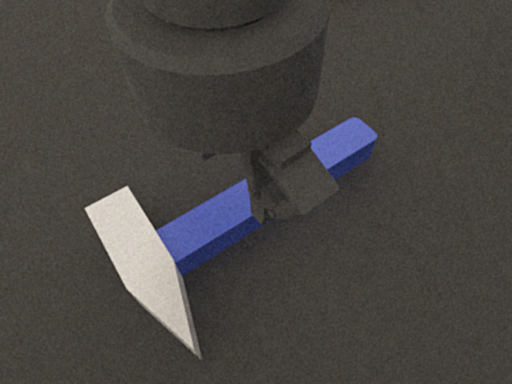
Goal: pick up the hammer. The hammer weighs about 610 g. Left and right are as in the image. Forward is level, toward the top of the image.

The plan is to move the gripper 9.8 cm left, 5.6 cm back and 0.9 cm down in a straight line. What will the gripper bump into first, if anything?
Nothing
